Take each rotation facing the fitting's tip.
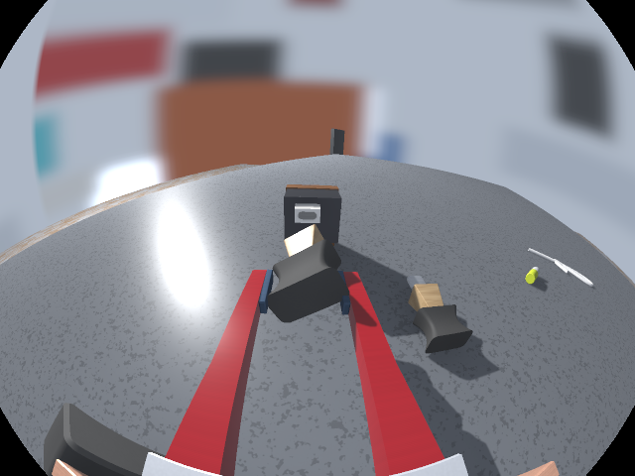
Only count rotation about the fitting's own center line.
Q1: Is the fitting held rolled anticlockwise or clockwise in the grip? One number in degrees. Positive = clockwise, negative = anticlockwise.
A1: 31
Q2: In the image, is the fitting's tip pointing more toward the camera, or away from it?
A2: Away
